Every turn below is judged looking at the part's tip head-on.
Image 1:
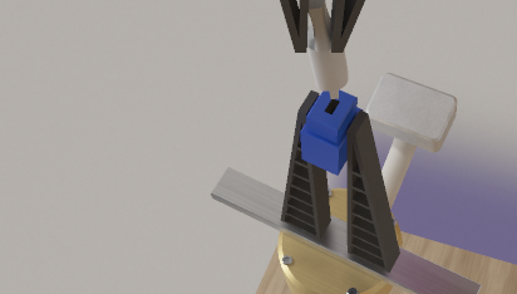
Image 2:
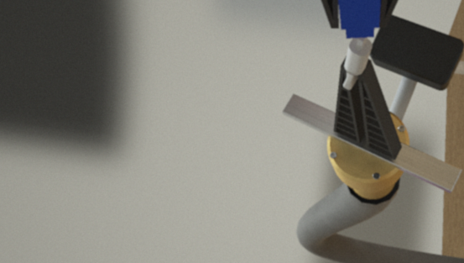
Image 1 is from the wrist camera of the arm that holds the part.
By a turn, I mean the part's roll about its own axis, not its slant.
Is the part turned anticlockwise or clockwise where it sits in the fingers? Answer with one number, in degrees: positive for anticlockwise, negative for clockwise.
1
